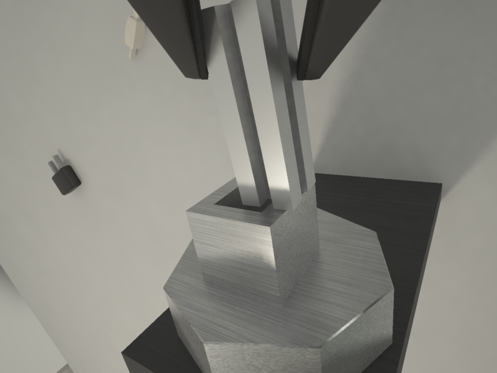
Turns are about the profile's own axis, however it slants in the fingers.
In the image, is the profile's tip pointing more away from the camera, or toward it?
away
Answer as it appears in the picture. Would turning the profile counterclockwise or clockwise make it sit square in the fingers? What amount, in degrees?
counterclockwise, 31 degrees
